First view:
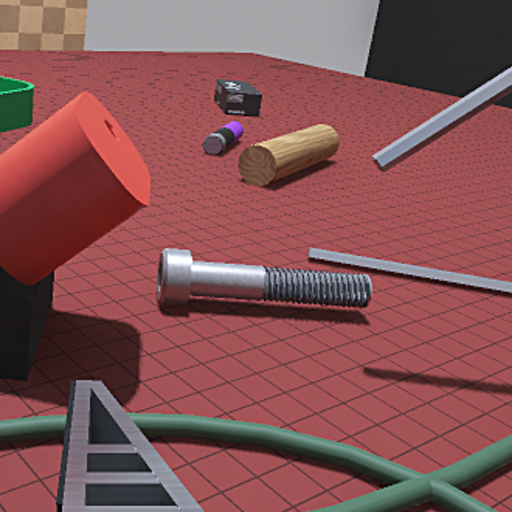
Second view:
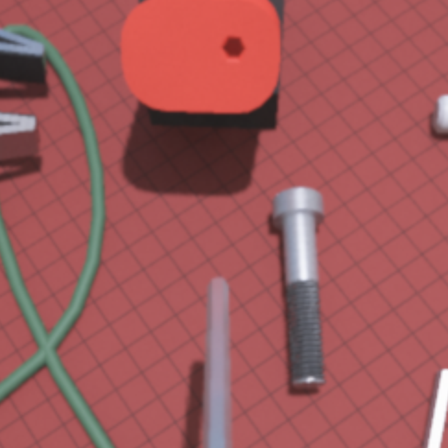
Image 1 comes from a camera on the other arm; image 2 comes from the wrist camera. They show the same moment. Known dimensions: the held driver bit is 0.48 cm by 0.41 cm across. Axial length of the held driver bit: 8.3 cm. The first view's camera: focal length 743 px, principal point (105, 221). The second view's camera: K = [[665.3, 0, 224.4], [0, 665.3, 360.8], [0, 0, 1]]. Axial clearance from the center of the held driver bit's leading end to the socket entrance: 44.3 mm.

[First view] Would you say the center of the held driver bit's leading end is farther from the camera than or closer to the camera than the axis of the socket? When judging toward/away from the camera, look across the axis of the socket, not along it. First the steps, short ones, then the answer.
Tip at (377, 165), socket at (112, 129)
Gap along the axis ≈ 44.3 mm
Pushed straight in, it lands at (218, 268)
Its miss has a component of 8.0 px farther from the camera
Scale that way ≈ 0.71 px/mm
Offset = 8.0 / 0.71 = 11.3 mm
Answer: Farther

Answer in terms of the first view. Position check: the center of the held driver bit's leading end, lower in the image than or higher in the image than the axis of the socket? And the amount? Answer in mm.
Lower, 41.8 mm

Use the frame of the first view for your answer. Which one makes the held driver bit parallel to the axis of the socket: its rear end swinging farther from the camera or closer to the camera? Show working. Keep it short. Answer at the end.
Tip at (377, 165)
30 mm back along its center line: (494, 90)
If it were straight, that would be at (496, 87)
The difference has a component of 3.2 px farther from the camera
At about 1.31 px/mm, that's 3.2 / 1.31 = 2.4 mm
Its rear end leans asin(2.4 / 30) = 5° that way, so its tip points closer to the camera
Answer: Closer

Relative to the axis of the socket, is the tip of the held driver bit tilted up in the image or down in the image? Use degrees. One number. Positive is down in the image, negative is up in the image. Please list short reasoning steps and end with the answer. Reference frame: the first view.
Tip at (377, 165)
30 mm back along its center line: (494, 90)
If it were straight, that would be at (496, 87)
The difference has a component of 2.8 px down in the image
At about 4.5 px/mm, that's 2.8 / 4.5 = 0.6 mm
Its rear end leans asin(0.6 / 30) = 1° that way, so its tip points up in the image
Answer: -1

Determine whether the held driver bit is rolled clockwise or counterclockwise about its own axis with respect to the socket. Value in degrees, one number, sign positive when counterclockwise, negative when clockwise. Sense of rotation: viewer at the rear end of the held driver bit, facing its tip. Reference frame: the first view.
2

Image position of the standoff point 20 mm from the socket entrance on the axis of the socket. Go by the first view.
(182, 78)

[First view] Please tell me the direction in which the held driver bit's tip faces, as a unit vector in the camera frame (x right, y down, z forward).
[-0.82, 0.55, 0.17]

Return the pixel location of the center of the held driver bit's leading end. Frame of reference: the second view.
(217, 285)

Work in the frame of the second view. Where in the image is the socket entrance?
(233, 49)

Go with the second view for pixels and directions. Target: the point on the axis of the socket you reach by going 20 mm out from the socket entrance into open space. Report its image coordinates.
(228, 62)

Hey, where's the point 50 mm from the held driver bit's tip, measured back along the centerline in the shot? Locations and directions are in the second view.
(217, 430)

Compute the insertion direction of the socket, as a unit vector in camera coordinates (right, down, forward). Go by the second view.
[0.07, -0.54, 0.84]

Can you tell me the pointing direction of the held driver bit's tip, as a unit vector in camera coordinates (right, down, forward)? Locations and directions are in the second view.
[-0.01, -0.58, 0.82]

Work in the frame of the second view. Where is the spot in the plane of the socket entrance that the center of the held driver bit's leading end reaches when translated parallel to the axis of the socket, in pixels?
(229, 215)
